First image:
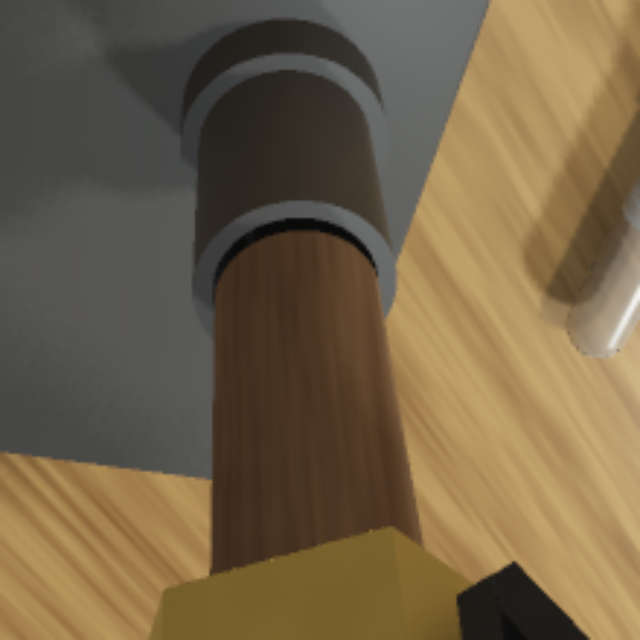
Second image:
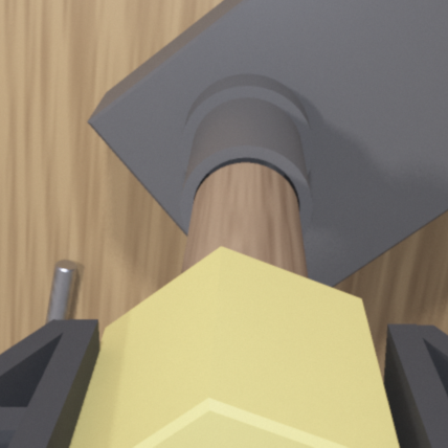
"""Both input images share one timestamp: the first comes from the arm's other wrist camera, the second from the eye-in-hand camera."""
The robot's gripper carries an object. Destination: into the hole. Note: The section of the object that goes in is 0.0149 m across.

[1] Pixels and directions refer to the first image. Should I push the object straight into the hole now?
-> Yes. It's lined up and straight, so push it straight in.
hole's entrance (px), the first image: (295, 287)
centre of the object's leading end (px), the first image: (297, 299)
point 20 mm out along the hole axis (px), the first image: (307, 448)
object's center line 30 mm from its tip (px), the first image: (319, 573)
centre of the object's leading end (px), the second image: (245, 212)
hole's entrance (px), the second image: (246, 207)
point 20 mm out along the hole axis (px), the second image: (245, 274)
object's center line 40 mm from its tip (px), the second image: (242, 384)
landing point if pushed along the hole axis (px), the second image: (245, 207)
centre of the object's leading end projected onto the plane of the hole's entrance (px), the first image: (297, 287)

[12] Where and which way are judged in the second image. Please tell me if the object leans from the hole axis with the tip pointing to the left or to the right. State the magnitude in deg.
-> 0 deg
